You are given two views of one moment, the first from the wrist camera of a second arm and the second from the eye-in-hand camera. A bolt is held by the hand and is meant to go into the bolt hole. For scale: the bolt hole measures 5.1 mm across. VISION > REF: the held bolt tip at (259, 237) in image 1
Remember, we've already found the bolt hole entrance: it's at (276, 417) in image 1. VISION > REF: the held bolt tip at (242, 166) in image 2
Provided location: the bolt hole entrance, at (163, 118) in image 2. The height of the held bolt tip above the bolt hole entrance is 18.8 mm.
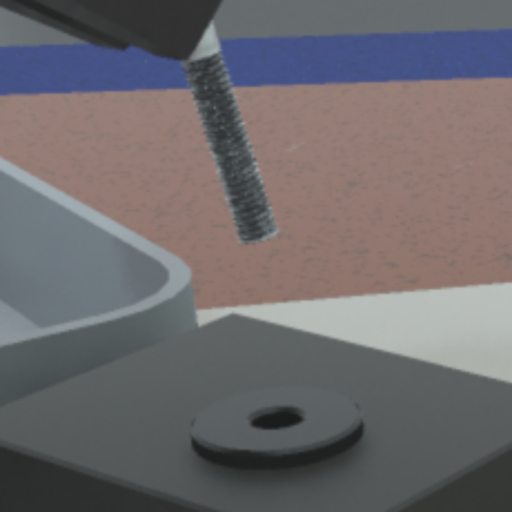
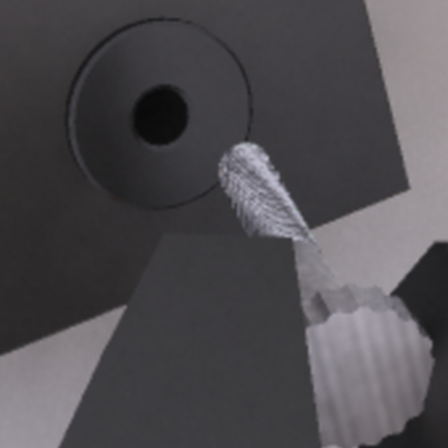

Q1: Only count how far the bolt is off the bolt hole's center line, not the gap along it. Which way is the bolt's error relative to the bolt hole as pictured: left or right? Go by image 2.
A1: Right
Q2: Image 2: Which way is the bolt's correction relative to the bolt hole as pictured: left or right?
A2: Left
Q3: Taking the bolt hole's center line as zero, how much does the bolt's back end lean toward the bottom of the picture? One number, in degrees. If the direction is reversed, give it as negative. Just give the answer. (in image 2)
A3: 9
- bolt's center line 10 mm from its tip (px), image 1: (226, 135)
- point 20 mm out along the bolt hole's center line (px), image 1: (254, 222)
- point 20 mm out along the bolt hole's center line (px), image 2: (237, 169)
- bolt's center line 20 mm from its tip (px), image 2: (304, 283)
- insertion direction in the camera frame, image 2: [-0.20, -0.35, 0.92]
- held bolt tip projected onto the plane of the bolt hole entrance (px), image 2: (172, 118)
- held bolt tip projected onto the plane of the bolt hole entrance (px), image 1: (279, 420)
